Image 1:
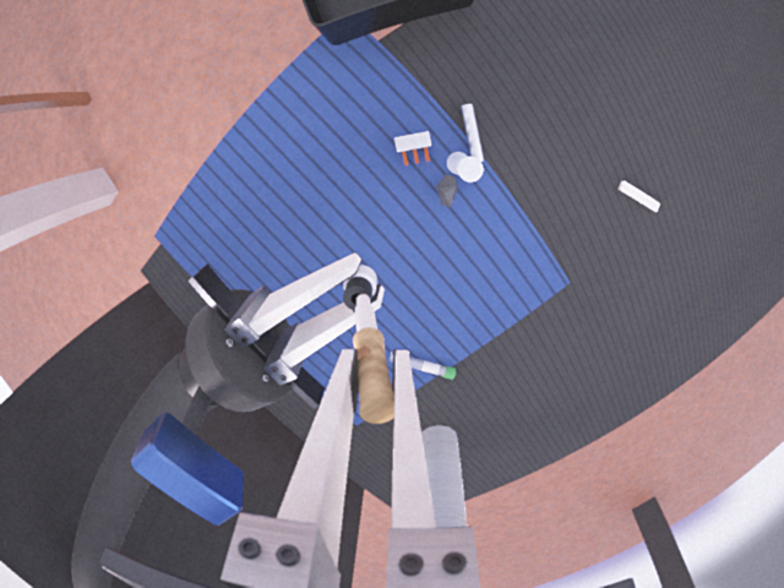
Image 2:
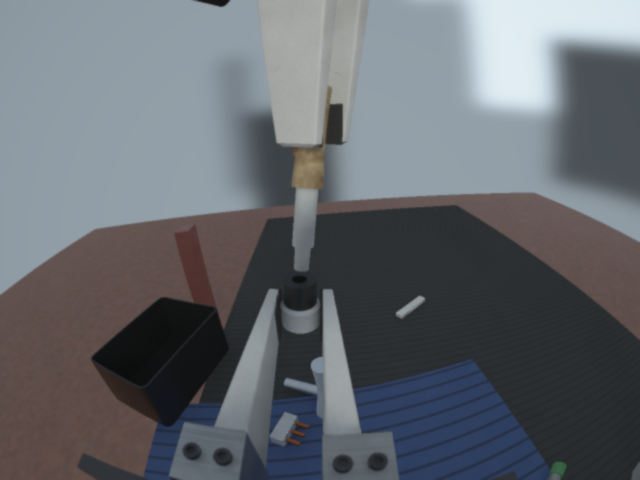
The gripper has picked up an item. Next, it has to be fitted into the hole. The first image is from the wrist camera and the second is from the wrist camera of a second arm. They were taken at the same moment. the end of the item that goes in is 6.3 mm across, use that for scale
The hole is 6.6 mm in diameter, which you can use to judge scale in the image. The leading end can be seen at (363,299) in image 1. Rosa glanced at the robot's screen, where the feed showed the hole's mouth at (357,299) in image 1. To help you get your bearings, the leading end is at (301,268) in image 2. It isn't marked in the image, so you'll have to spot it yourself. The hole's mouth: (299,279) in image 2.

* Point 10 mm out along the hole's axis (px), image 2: (298,258)
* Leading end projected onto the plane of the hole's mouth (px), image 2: (301,274)
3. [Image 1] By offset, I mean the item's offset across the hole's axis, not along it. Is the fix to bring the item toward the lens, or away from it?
Away from the lens, 2.1 mm.
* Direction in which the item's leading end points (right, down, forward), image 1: [-0.14, -0.47, 0.87]
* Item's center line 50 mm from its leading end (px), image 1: (371,362)
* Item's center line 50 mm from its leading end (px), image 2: (310,148)
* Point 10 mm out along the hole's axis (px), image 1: (354,309)
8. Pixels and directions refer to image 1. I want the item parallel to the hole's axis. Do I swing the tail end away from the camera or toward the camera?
Away
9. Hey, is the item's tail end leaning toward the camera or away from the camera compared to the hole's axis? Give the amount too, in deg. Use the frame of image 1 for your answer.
Toward, 2.4 degrees
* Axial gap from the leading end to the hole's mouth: 2.9 mm
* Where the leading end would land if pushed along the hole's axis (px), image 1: (363,296)
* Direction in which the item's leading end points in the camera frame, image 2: [-0.08, 0.96, 0.26]
